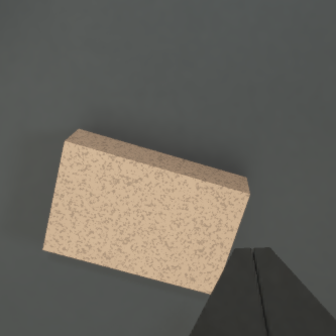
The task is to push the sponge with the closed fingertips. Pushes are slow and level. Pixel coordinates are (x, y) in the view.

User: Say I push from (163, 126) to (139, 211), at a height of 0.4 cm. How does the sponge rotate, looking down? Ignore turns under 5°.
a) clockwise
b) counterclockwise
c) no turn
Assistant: b
